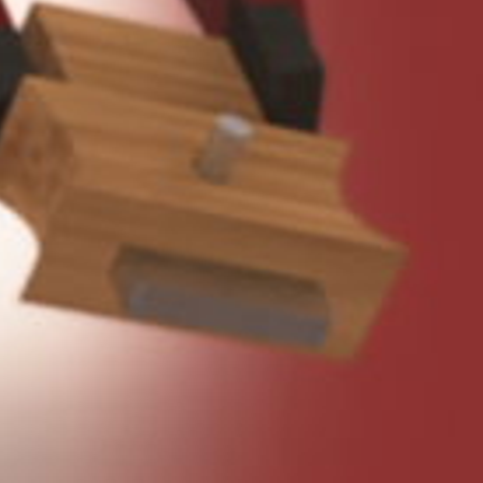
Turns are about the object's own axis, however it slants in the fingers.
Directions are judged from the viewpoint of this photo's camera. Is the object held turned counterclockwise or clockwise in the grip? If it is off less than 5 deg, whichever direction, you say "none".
Clockwise
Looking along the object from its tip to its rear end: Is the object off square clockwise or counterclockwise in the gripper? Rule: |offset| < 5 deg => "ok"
Clockwise
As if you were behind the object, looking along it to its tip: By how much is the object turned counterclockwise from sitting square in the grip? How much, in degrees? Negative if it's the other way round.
19
